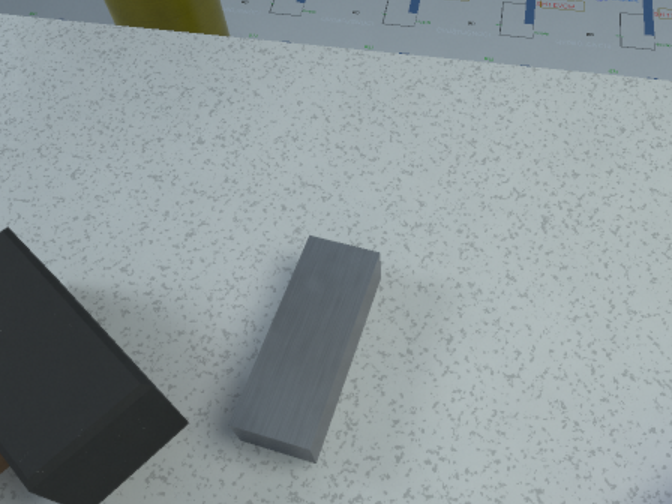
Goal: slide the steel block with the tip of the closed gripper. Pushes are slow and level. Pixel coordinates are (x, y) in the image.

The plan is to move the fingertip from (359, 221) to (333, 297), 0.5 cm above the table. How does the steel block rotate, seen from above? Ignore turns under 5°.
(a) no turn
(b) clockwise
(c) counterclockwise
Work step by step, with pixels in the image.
In the image, it goes mostly down.
The center of mass is at (312, 343). Projected to the push's height, it's at (314, 350).
The push's line passes through the center of mass.
Pushing down, through the center of mass, slides it with almost no turn.
Answer: a
